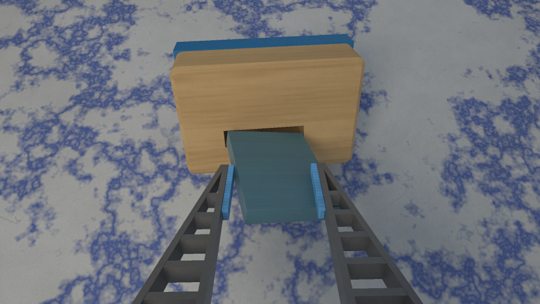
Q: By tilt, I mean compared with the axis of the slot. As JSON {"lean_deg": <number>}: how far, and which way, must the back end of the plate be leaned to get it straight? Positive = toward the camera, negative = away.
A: {"lean_deg": 2}

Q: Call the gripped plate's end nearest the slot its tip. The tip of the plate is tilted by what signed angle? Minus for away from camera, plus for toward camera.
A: +2°

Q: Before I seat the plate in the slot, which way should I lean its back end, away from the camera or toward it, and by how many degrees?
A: Toward the camera, by 2 degrees.

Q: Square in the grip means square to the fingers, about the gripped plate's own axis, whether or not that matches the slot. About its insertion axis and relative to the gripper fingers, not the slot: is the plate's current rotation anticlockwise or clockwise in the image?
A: clockwise

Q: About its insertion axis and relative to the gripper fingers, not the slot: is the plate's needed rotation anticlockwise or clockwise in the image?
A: anticlockwise

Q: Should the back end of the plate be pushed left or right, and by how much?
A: Left, 7°

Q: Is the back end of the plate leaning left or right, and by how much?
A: Right, 7°

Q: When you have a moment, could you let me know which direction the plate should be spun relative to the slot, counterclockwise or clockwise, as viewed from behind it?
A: Counterclockwise
